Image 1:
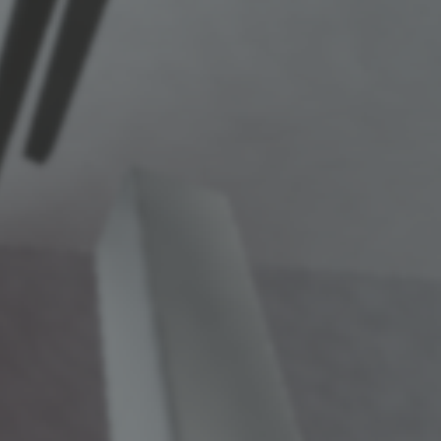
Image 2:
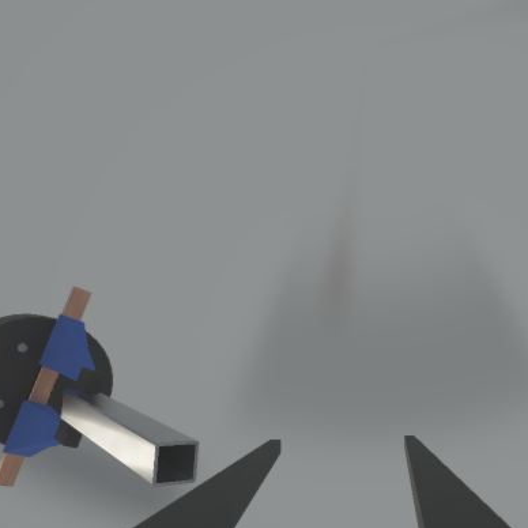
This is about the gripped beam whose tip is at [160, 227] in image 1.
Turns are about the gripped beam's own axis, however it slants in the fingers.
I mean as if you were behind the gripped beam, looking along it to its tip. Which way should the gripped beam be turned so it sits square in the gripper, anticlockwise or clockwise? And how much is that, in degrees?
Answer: Anticlockwise, 16.1 degrees

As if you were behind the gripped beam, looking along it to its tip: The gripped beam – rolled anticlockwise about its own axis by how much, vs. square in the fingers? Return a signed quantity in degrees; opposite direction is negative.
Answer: -16.1

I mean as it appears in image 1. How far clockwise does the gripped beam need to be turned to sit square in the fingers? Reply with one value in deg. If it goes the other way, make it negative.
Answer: -16.1
